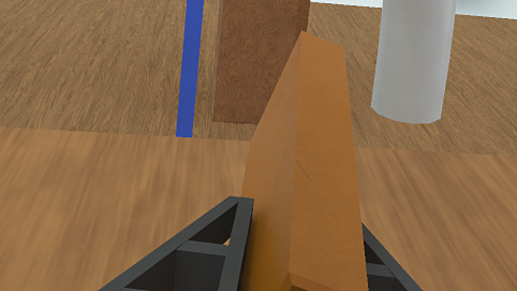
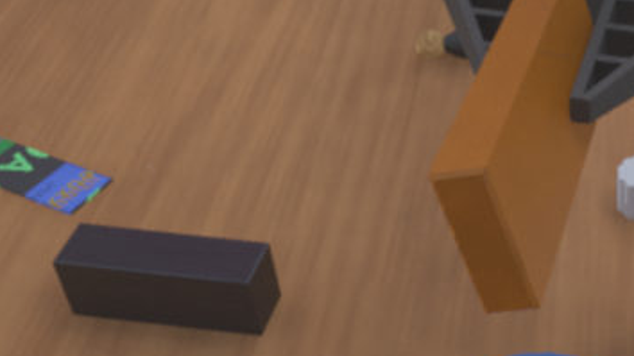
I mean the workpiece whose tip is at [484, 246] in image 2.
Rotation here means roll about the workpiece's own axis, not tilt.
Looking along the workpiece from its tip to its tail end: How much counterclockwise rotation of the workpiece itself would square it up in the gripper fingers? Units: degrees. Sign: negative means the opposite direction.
-17
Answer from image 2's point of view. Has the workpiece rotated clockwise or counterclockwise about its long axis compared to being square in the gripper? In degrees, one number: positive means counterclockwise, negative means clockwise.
+17
